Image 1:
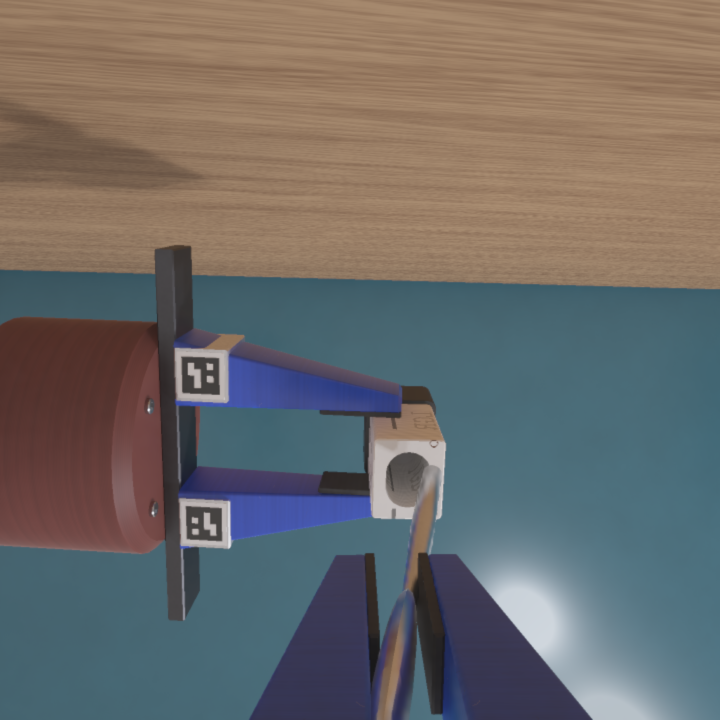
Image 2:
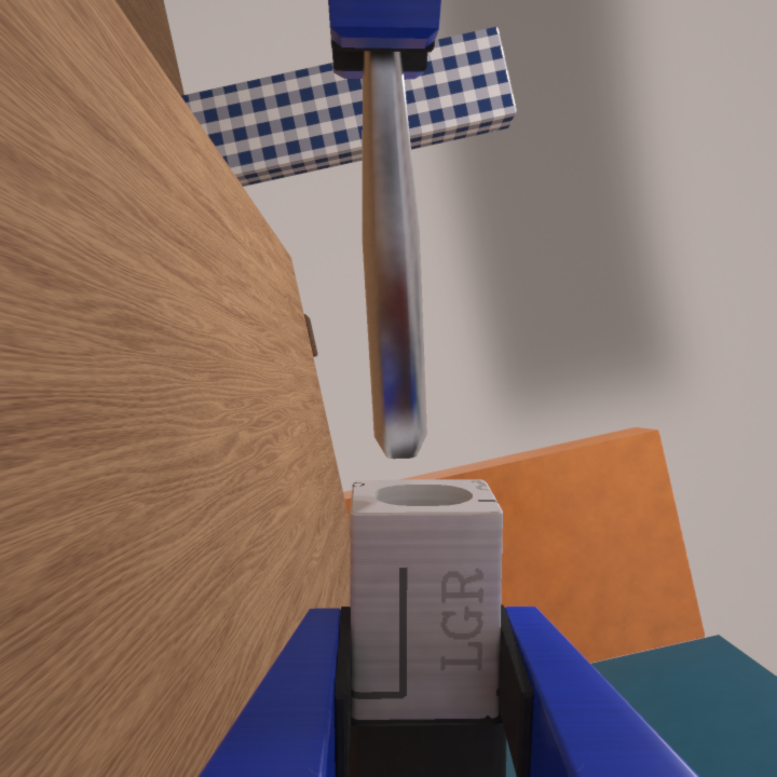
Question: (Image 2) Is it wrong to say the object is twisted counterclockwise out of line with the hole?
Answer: Yes
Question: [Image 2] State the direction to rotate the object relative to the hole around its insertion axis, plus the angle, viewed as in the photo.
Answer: counterclockwise, 4°
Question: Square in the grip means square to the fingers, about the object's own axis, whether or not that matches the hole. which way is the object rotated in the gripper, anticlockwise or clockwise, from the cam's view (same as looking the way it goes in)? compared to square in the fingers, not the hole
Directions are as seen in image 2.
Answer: clockwise
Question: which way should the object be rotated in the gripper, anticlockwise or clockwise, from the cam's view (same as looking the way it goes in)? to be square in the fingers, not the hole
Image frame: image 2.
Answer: anticlockwise
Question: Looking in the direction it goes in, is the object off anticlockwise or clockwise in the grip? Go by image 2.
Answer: clockwise
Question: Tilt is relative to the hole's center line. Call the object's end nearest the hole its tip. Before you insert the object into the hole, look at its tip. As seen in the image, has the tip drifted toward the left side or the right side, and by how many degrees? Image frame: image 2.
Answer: The right side, 3 degrees
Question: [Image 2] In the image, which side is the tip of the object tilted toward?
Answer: Right
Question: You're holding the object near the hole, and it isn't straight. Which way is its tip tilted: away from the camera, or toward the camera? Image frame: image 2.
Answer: away
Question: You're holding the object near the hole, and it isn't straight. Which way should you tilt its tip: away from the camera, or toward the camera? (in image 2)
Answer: toward
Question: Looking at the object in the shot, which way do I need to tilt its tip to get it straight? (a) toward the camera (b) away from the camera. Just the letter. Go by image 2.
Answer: a
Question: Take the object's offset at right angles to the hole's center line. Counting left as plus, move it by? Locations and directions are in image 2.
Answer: -3.9 mm
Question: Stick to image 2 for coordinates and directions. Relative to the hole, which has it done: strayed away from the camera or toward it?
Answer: away
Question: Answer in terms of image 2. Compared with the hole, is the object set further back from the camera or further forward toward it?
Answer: Further back
